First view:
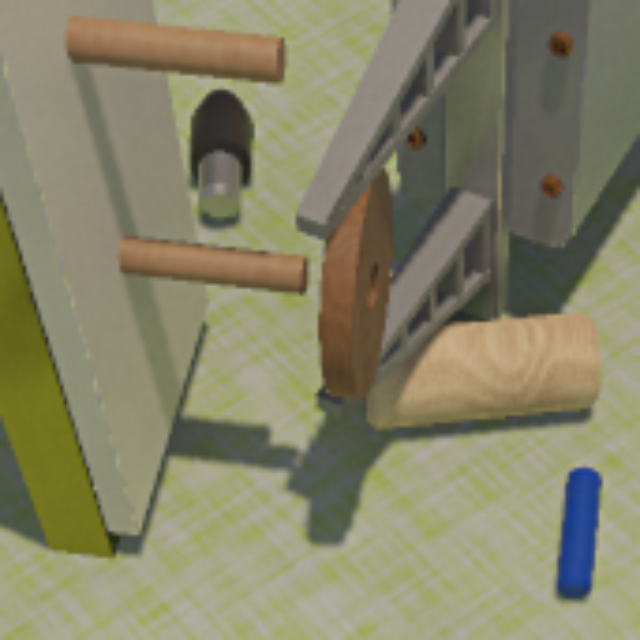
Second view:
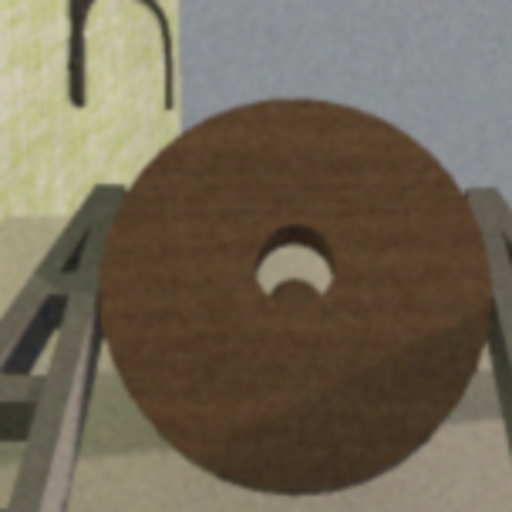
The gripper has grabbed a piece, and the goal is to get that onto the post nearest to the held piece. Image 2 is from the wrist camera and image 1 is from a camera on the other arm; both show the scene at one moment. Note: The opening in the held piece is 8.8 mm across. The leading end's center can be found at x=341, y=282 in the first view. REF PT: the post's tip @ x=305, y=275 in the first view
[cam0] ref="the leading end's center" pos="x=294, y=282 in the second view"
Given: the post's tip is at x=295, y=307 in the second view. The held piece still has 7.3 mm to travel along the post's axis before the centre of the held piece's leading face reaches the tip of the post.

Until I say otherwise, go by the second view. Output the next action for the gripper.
It's lined up and straight, so slide it straight on.
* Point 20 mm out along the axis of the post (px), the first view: x=406, y=287
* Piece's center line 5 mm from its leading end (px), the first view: x=366, y=285
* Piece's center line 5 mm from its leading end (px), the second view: x=294, y=266
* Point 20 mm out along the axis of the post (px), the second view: x=296, y=244
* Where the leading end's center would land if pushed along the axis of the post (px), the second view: x=294, y=302
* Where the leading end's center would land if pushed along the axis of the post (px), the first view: x=304, y=278
